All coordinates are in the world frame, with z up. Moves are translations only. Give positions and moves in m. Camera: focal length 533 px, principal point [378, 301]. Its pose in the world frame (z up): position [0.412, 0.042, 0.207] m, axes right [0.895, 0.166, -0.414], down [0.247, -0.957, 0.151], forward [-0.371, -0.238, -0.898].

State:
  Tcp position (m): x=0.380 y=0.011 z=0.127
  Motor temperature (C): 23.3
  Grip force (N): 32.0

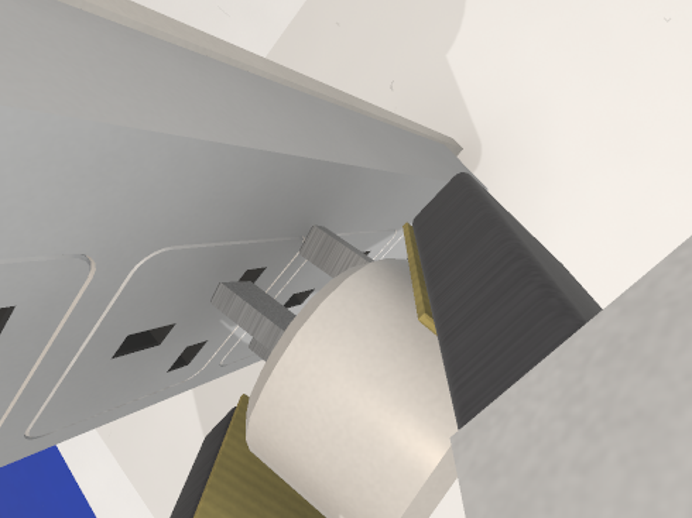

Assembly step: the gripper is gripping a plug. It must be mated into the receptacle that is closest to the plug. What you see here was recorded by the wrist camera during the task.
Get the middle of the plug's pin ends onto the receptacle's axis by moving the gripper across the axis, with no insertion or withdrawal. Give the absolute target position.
x=0.372 y=0.000 z=0.134
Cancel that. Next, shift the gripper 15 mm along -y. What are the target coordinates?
x=0.380 y=-0.004 z=0.127
